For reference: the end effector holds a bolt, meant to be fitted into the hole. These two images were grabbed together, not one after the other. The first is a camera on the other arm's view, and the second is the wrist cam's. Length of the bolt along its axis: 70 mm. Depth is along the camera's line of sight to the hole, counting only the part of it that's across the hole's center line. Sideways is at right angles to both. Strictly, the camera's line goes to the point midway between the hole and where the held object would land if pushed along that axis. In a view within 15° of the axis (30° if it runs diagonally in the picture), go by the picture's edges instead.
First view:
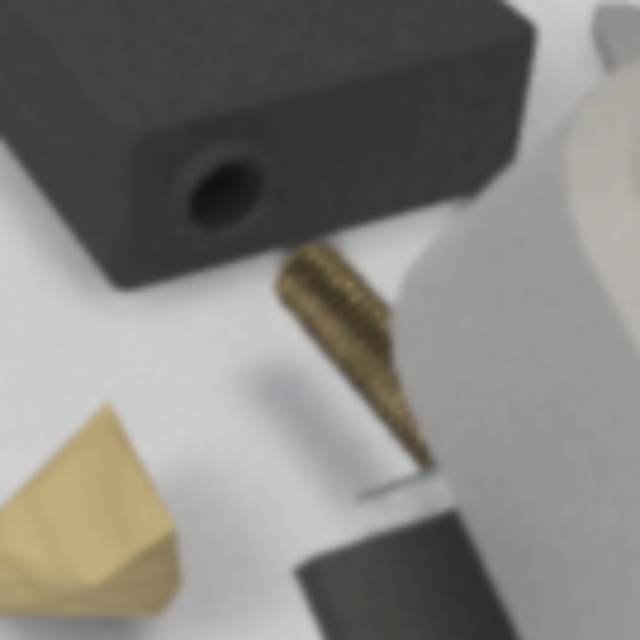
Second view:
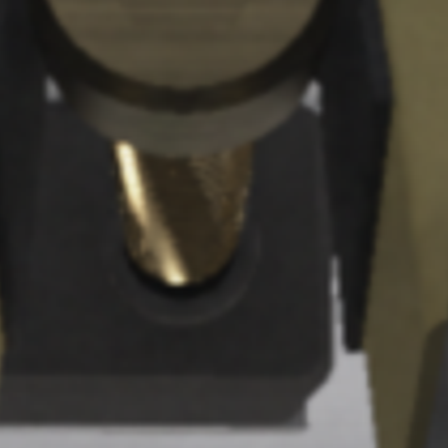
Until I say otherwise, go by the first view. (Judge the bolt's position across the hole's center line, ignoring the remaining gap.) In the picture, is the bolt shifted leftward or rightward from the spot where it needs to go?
It's shifted rightward.

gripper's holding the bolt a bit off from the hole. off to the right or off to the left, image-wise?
to the right

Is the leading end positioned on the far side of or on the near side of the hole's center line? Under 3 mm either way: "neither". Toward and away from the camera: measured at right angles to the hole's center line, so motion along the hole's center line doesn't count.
neither

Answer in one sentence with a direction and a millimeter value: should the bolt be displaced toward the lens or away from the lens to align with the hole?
It should be displaced 2 mm away from the lens.
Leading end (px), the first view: [306, 272]
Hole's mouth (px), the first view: [229, 200]
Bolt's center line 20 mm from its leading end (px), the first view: [386, 364]
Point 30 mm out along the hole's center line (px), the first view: [338, 322]
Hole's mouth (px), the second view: [180, 240]
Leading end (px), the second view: [181, 225]
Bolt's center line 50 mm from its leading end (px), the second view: [182, 64]
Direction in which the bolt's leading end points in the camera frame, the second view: [0.02, 0.37, 0.93]
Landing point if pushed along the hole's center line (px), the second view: [181, 262]
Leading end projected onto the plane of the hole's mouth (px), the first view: [230, 187]
